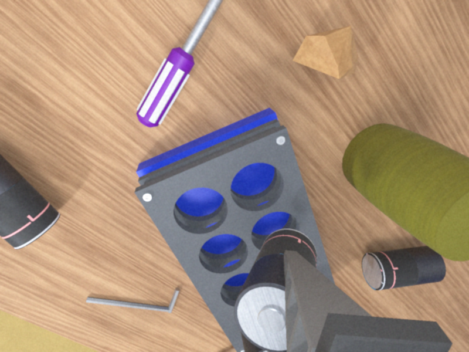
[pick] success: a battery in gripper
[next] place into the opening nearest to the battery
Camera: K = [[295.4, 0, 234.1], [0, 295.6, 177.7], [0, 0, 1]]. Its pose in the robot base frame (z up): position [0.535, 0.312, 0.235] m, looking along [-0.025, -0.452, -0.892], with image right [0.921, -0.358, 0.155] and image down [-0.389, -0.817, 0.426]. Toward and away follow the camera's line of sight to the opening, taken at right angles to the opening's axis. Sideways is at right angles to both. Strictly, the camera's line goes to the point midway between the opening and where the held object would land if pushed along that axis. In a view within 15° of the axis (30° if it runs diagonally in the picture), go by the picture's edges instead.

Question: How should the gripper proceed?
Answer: Swing the battery's back end 18° right and 23° to the far side, pivoting on its tip. Shift the battery 2.1 mm left. Then guide it straight in.
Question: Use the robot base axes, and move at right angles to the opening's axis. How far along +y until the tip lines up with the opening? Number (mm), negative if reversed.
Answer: -0.3
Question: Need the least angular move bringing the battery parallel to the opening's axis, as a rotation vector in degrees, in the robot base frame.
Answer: [21, 20, 0]
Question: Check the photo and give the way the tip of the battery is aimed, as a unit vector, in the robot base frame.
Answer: [0.33, -0.36, -0.88]
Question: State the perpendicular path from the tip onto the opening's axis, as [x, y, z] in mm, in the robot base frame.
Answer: [-2.0, -0.3, 0.0]
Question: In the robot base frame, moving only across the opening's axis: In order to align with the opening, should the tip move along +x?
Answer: no
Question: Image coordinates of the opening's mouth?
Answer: x=275, y=232
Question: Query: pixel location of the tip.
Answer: x=289, y=253
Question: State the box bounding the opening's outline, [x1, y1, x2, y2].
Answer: [251, 211, 299, 252]
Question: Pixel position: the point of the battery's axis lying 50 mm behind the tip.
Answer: x=275, y=303
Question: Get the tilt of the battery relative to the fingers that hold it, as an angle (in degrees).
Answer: 21°
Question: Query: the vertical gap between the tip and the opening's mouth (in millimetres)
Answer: 23.1 mm
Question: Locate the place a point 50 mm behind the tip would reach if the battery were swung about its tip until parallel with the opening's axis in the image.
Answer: x=323, y=324
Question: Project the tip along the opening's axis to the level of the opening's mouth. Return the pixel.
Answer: x=278, y=231
